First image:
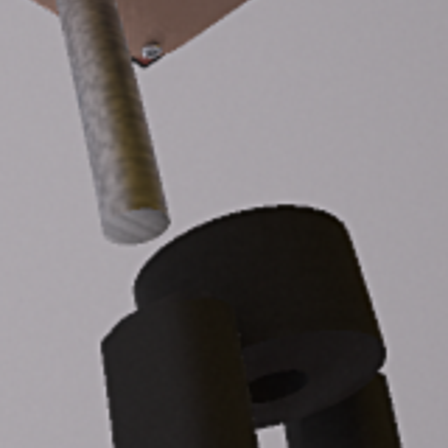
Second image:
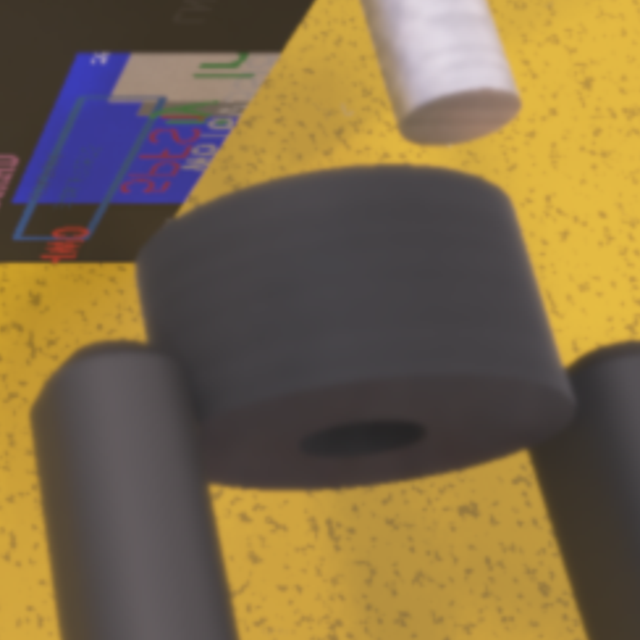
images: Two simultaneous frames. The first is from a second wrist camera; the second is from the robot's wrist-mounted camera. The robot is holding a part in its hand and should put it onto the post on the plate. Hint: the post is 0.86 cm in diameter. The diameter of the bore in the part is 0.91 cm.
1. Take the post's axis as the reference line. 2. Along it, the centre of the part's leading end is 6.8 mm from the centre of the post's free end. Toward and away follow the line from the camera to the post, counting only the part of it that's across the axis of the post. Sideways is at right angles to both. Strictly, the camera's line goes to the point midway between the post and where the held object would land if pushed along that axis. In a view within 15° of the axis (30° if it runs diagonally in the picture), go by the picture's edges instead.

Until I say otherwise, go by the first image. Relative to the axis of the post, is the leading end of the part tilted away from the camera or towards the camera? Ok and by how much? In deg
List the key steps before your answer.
Leading end at (242,268)
10 mm back along its center line: (261,341)
If it were straight, that would be at (259,342)
The difference has a component of 0.6 px towards the camera
At about 3.18 px/mm, that's 0.6 / 3.18 = 0.2 mm
Its back end leans asin(0.2 / 10) = 1° that way, so its leading end points away from the camera
Answer: 1° away
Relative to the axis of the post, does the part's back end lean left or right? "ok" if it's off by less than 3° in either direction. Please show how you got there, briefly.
Leading end at (242,268)
10 mm back along its center line: (261,341)
If it were straight, that would be at (259,342)
The difference has a component of 2.5 px right
At about 8.27 px/mm, that's 2.5 / 8.27 = 0.3 mm
Its back end leans asin(0.3 / 10) = 2° that way, so its leading end points left
Answer: ok
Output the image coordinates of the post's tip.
(136,227)
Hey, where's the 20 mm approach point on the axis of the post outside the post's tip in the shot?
(164,377)
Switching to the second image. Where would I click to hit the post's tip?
(459,117)
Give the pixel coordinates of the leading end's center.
(316,244)
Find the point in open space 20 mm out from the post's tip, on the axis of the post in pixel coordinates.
(536,358)
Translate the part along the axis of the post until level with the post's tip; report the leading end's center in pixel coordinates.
(297,171)
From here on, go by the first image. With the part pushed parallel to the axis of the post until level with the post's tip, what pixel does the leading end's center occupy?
(230,221)
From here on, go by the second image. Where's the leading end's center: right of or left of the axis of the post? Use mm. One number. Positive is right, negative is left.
-12.2
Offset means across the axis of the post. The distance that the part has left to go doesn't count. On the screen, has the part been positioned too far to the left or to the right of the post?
It has been positioned too far to the left.
